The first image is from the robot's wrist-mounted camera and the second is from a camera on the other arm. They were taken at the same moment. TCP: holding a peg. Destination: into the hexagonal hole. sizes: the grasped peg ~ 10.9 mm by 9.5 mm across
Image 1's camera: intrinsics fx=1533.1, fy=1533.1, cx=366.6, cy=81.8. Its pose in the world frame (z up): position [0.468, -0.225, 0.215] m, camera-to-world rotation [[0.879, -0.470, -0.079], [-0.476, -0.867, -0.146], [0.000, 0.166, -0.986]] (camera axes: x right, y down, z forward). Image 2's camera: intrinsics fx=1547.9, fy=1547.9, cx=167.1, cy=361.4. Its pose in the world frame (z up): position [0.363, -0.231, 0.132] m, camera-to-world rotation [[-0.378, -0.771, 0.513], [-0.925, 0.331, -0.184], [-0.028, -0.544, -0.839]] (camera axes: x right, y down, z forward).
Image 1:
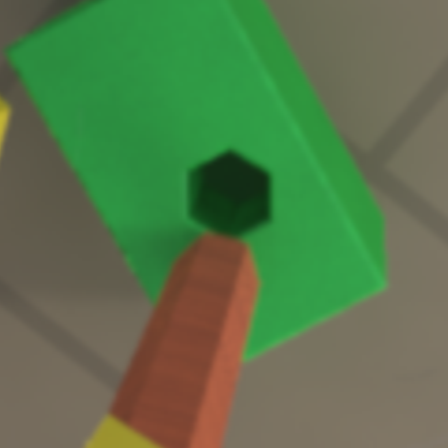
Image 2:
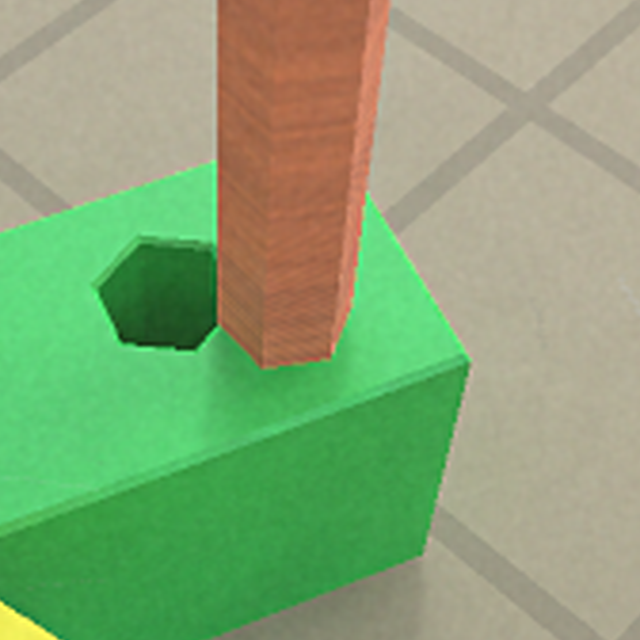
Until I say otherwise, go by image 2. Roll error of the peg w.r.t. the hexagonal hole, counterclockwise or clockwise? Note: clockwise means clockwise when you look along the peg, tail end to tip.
Counterclockwise
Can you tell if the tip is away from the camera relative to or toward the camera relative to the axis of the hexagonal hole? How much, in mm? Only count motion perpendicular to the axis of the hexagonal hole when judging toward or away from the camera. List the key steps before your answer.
Image 2: tip at (285, 315), hexagonal hole at (166, 292)
Image 1: tip at (217, 272), hexagonal hole at (227, 196)
Let g be the gap along the axis, d the offset away from image 2's camera, and s the offset to the right in image 2
s ≈ 9.6 mm
In image 2 it looks -2.3 mm out along the axis: 0.58 g + 0.81 d - 0.05 s = -2.3
In image 1 it looks 2.1 mm across the axis (right is positive): 0.9 d + 0.43 s = 2.1
Solving: g = 0.0 mm, d = -2.3 mm
So: Toward, 2.3 mm
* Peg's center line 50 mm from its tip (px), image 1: (165, 427)
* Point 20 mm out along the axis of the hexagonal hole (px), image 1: (211, 239)
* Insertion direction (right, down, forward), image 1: [0.00, -0.17, 0.99]
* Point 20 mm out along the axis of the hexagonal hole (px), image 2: (158, 128)
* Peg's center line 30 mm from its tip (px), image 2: (302, 49)
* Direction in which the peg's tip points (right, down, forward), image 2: [0.03, 0.54, 0.84]
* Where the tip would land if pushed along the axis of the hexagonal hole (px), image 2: (285, 316)
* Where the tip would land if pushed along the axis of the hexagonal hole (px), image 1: (217, 272)
